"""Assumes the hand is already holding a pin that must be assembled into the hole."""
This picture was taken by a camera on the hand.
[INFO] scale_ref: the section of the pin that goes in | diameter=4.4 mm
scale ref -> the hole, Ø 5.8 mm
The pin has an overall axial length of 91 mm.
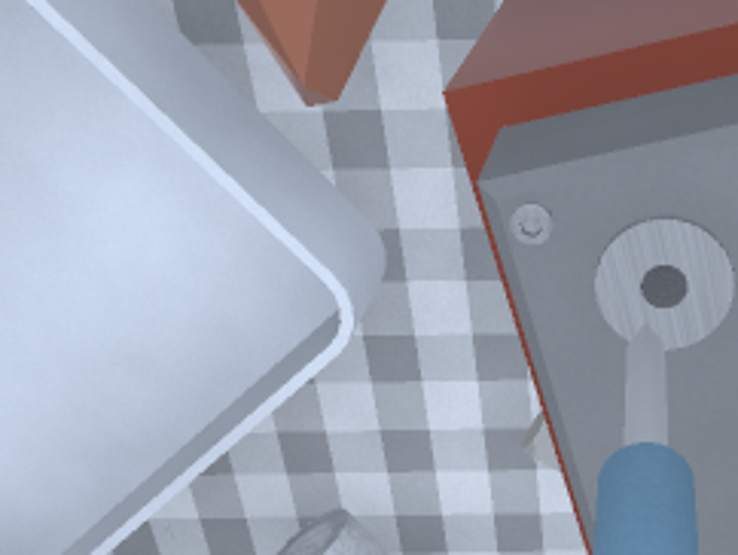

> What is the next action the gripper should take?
Move the pin 2.3 mm right and 3.4 mm towards the camera. Then slide it straight in.
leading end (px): (646, 326)
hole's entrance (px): (664, 287)
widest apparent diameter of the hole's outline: 47 px
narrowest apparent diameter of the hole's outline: 44 px
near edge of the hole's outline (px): (664, 264)
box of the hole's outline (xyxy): [641, 264, 687, 308]
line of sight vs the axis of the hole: 23 degrees
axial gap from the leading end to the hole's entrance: 4.0 mm
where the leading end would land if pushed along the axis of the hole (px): (646, 312)
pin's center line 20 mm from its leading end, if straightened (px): (646, 406)
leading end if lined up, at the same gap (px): (664, 300)
